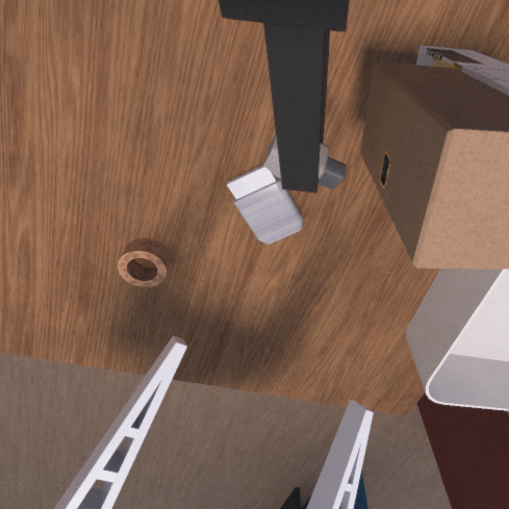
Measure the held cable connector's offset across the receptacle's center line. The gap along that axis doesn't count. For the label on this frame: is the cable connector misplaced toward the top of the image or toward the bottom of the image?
Bottom
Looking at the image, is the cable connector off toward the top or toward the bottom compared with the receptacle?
It's off toward the bottom of the image.
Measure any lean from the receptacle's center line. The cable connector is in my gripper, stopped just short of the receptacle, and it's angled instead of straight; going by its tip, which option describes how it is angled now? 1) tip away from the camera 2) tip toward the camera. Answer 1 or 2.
1
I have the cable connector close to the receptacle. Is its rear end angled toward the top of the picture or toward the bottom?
Top
